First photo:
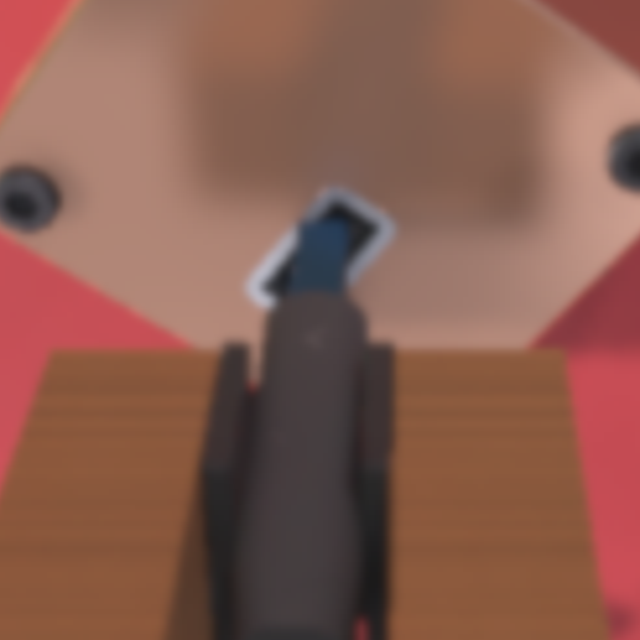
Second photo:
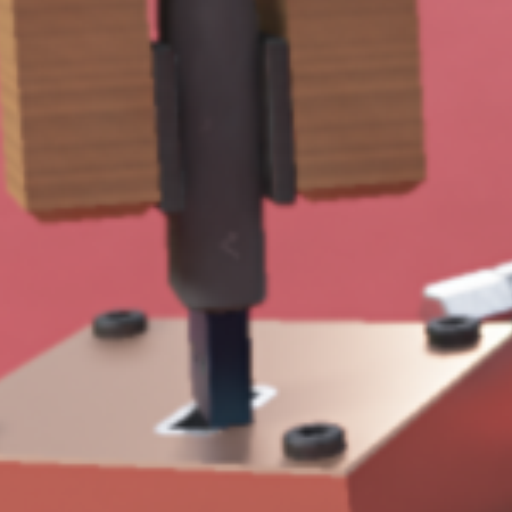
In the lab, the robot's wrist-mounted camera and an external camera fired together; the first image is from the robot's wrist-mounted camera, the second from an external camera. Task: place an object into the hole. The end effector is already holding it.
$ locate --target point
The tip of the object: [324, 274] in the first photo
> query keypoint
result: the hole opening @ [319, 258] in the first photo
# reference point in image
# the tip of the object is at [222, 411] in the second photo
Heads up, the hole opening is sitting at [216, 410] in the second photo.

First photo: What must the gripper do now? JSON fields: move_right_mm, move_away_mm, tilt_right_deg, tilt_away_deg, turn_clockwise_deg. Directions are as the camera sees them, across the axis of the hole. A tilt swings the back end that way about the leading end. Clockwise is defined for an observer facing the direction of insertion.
{"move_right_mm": -0.7, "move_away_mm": -1.4, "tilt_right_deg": -4, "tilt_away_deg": 1, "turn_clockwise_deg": 36}
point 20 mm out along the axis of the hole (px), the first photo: [291, 400]
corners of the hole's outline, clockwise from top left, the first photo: [335, 196], [384, 227], [304, 318], [257, 289]
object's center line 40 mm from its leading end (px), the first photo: [298, 604]
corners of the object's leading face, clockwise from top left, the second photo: [190, 397], [233, 393], [255, 425], [210, 429]
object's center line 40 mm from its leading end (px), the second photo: [205, 16]
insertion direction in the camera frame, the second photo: [0.10, 0.97, 0.23]
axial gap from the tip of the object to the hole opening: 0.3 mm
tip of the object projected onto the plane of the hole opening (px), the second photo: [222, 414]
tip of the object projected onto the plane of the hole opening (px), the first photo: [324, 272]
